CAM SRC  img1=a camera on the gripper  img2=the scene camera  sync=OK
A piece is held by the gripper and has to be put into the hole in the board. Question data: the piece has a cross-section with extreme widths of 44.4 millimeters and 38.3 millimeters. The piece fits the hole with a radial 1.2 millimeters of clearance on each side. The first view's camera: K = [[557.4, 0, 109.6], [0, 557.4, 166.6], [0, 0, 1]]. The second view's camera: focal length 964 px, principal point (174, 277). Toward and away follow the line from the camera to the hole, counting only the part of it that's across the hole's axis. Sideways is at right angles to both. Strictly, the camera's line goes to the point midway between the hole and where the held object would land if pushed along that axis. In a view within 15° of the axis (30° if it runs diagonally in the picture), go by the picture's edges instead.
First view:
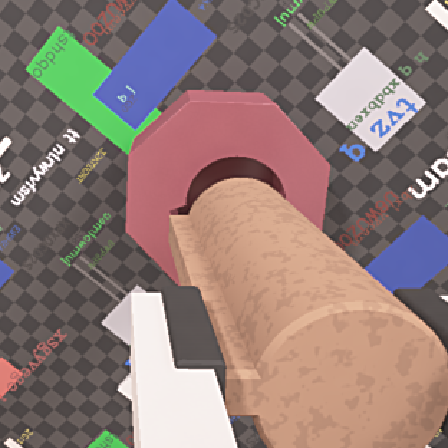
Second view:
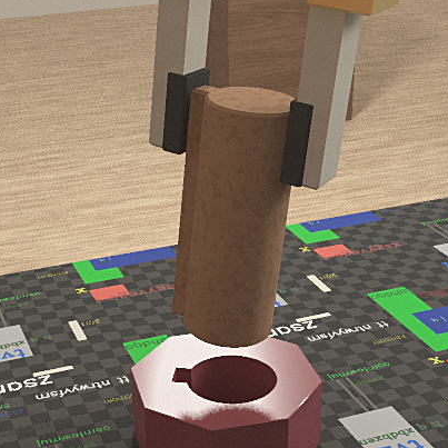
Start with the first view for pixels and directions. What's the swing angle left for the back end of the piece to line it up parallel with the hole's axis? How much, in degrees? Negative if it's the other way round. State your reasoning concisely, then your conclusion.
Tip at (237, 227)
50 mm back along its center line: (276, 284)
If it were straight, that would be at (258, 292)
The difference has a component of 19.3 px right
At about 3.65 px/mm, that's 19.3 / 3.65 = 5.3 mm
Its back end leans asin(5.3 / 50) = 6° that way, so its tip points left
Final answer: 6
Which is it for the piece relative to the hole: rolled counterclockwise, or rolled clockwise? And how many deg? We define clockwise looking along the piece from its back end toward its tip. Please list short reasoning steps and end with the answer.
Across its tip, its midline runs from (180, 227) to (295, 228)
Matched to the hole, that would run from (183, 247) to (293, 208)
So it's rolled about 21° clockwise
Final answer: clockwise, 21°
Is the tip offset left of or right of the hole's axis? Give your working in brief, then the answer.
Tip at (237, 227), hole at (235, 204)
Gap along the axis ≈ 26.3 mm
Pushed straight in, it lands at (230, 204)
Its miss has a component of 4.9 px left
Scale that way ≈ 2.47 px/mm
Offset = 4.9 / 2.47 = 2.0 mm
Final answer: left
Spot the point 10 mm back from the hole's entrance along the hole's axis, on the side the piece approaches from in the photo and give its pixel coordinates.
(238, 212)
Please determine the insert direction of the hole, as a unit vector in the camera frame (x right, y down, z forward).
[0.10, -0.26, 0.96]
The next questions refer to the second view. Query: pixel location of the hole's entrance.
(231, 378)
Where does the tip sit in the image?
(227, 326)
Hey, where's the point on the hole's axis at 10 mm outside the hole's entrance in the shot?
(231, 359)
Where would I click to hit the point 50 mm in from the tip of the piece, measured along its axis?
(239, 221)
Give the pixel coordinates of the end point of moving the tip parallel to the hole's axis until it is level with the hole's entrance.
(227, 377)
